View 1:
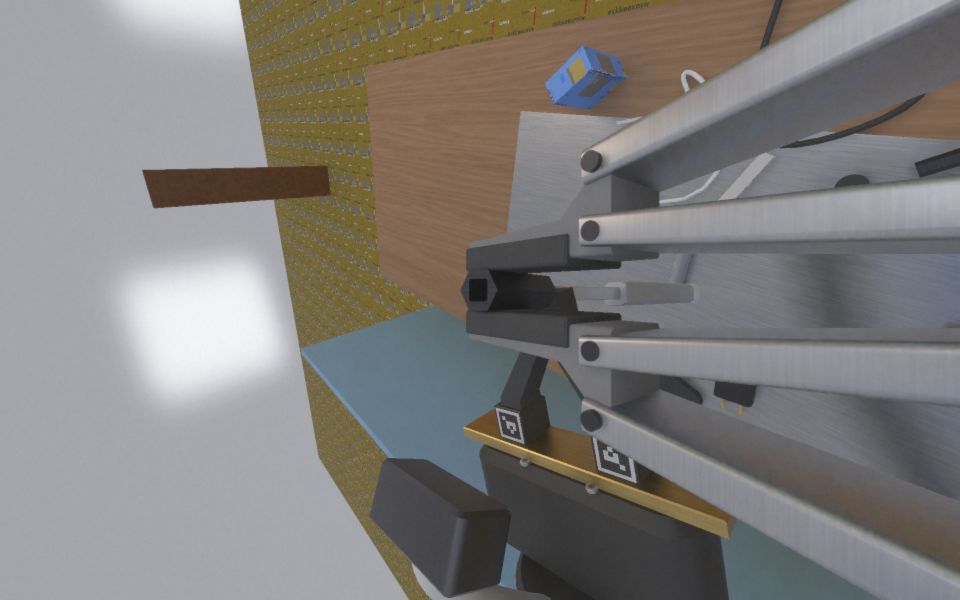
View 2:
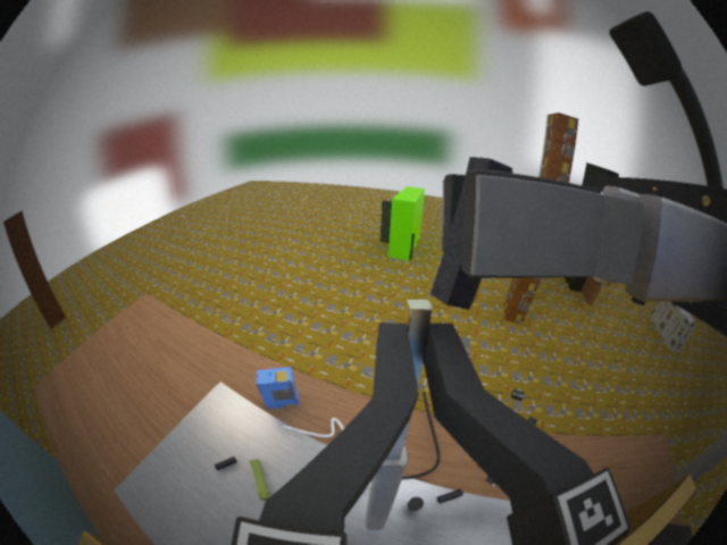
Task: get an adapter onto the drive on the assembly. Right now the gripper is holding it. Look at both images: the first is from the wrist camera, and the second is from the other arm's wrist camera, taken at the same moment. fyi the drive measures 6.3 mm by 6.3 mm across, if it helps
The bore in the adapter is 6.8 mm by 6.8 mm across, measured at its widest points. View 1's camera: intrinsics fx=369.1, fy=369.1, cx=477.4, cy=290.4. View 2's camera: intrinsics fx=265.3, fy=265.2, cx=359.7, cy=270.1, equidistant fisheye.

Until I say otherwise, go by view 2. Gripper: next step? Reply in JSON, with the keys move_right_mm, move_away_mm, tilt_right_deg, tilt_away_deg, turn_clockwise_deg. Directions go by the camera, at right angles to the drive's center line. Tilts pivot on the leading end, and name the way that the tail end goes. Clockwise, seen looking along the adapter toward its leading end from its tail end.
{"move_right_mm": -8.9, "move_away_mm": -3.4, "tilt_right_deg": -11, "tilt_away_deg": -4, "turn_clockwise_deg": -3}
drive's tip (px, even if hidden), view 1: (524, 293)
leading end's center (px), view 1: (541, 292)
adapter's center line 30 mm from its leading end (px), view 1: (496, 290)
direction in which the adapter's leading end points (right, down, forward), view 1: [0.61, 0.02, 0.80]
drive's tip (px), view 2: (419, 304)
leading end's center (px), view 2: (451, 299)
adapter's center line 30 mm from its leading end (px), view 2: (484, 197)
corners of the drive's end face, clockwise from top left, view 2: (406, 299), (427, 299), (433, 309), (410, 308)
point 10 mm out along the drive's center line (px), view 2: (423, 269)
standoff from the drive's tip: 1.4 mm
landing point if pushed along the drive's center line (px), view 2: (451, 304)
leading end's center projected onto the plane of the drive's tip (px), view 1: (543, 292)
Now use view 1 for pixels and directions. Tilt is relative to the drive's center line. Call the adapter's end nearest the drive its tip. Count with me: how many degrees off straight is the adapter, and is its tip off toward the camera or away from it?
11 degrees, away from the camera.
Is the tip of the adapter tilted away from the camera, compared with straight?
Yes
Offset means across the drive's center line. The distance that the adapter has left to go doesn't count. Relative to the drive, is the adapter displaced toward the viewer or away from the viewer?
Toward the viewer
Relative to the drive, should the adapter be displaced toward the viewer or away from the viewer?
Away from the viewer
